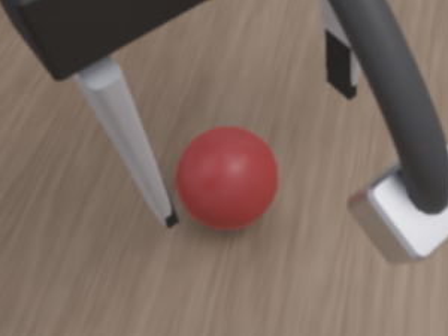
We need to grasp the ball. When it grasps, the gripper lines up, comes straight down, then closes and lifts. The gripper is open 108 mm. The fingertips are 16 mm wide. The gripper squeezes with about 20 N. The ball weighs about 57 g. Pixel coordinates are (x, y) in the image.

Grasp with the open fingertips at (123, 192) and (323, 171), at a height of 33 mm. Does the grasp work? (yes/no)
yes
